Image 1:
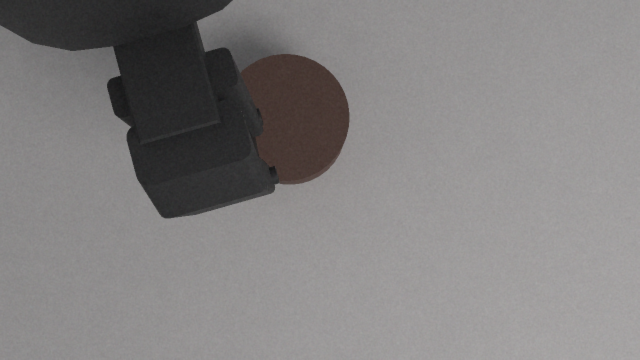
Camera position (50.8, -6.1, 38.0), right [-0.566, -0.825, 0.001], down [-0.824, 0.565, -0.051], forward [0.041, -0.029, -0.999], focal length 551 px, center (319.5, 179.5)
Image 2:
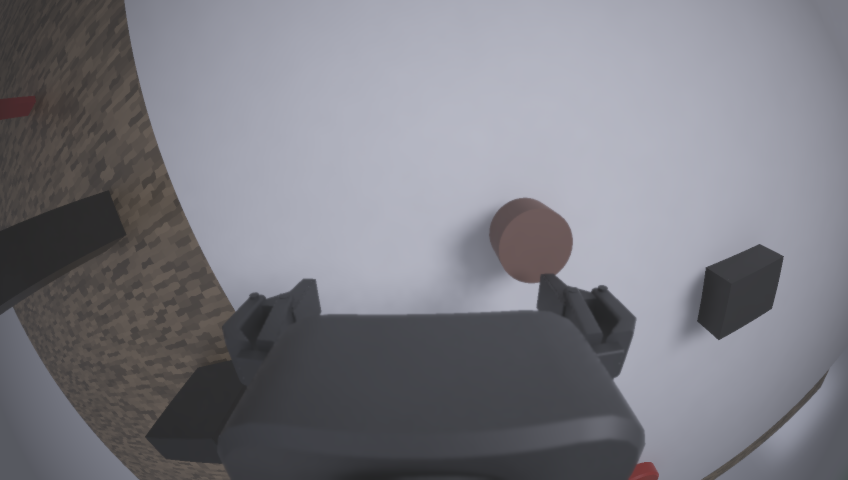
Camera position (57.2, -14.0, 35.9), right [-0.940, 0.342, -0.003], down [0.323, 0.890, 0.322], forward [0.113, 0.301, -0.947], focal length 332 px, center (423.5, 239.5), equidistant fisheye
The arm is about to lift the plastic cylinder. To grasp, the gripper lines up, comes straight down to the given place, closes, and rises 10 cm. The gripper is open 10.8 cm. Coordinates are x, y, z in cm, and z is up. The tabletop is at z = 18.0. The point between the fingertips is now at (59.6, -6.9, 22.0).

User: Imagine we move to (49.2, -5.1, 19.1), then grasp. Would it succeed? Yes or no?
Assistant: No
